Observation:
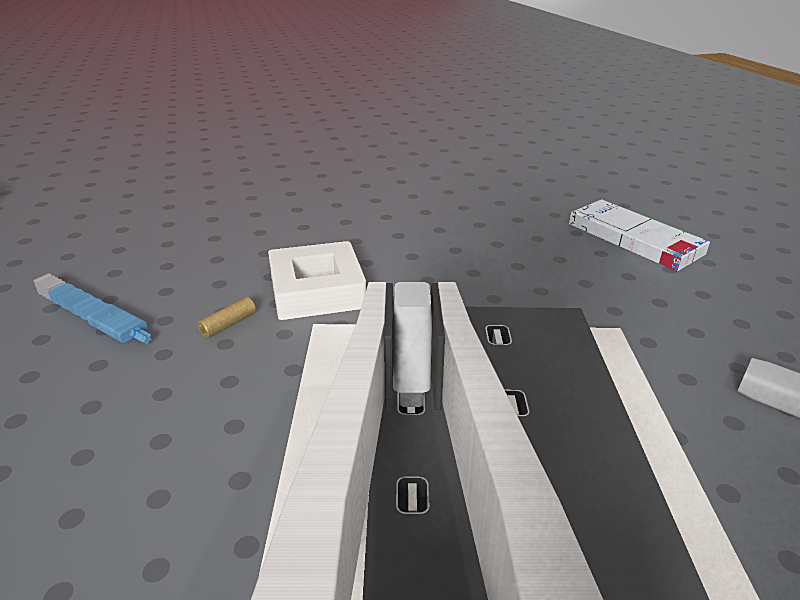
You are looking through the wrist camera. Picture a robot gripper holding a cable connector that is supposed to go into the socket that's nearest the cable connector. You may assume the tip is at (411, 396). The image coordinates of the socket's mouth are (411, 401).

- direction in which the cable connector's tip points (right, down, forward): [0.00, 0.88, 0.48]
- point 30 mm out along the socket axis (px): (413, 323)
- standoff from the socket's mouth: 2.0 mm
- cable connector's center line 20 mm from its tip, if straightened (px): (412, 345)
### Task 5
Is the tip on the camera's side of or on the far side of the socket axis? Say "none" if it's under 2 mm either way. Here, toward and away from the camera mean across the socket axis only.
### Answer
none
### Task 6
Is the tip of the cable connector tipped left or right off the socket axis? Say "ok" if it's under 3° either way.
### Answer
ok
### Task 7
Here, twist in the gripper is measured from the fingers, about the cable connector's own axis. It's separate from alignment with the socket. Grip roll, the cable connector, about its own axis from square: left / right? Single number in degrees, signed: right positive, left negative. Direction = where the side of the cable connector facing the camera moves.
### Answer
0
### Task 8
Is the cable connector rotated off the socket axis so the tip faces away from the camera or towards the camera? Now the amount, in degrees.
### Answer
5° towards
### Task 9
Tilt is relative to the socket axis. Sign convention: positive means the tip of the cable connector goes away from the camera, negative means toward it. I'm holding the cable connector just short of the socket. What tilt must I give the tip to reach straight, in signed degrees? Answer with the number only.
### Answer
5
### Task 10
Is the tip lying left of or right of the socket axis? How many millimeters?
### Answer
0.0 mm
